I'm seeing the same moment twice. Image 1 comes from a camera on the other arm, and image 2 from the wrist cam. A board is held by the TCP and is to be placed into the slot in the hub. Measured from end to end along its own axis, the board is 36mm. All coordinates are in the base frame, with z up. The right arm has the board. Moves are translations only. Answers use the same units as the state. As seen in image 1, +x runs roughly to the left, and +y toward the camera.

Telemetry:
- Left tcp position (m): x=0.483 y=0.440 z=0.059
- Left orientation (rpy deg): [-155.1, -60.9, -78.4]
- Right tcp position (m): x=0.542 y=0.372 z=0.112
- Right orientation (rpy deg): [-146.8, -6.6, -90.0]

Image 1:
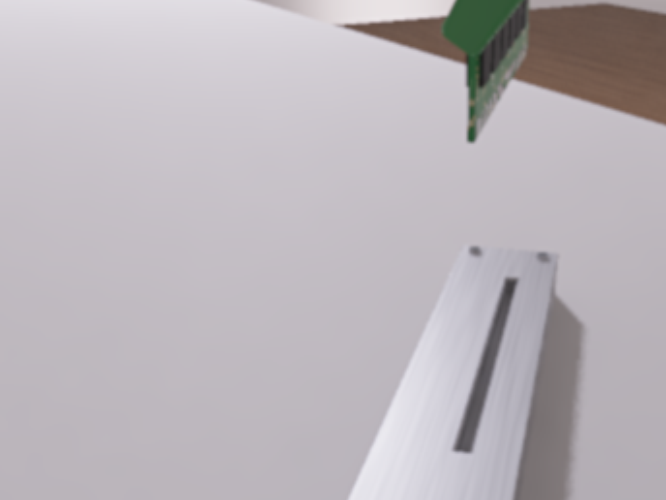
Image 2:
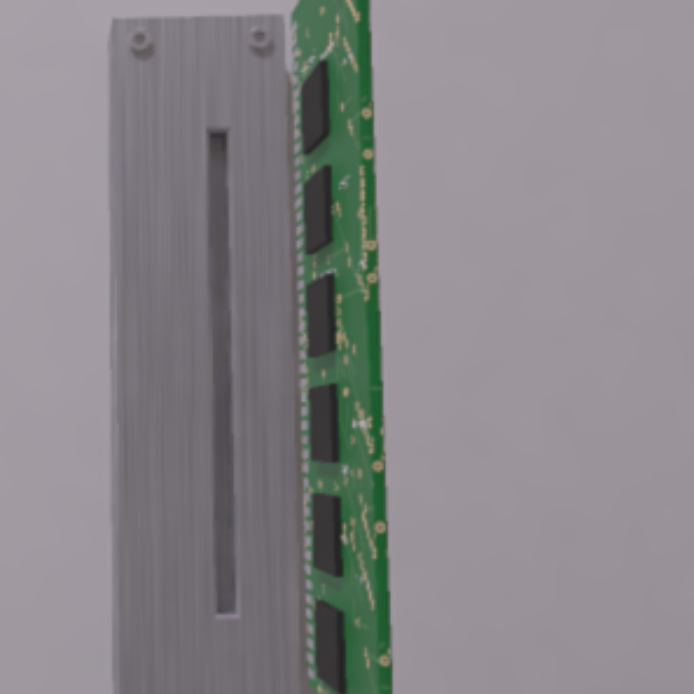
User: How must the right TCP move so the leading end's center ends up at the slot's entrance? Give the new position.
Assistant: x=0.542 y=0.372 z=0.038
